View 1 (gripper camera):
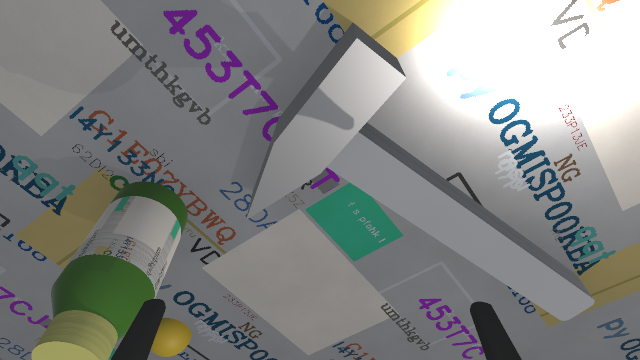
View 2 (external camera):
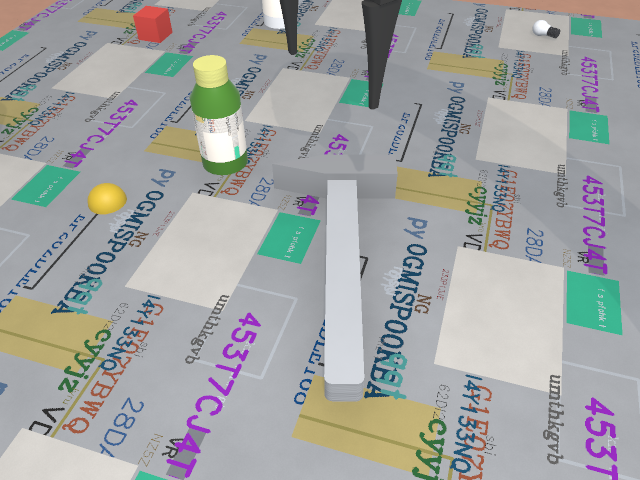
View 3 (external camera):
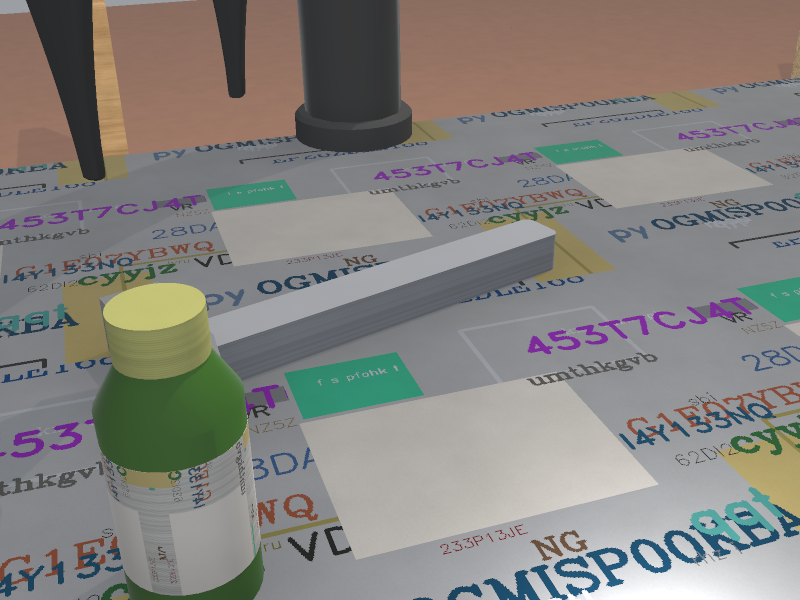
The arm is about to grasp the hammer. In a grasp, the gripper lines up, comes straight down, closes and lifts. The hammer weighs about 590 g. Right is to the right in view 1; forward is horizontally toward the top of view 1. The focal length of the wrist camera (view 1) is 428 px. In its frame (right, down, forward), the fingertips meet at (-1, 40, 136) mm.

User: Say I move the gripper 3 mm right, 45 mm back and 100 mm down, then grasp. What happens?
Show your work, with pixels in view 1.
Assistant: Open fingertips: (239, 220) and (409, 222)
Their height above the table: 16 mm
Way in: a finger hits the hammer at (418, 224).
Answer: A finger hits the hammer on the way in.

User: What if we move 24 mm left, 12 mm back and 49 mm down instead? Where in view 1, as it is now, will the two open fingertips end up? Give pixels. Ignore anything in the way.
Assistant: (150, 233) and (375, 235)

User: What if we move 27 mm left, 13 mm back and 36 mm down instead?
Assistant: (131, 255) and (370, 258)
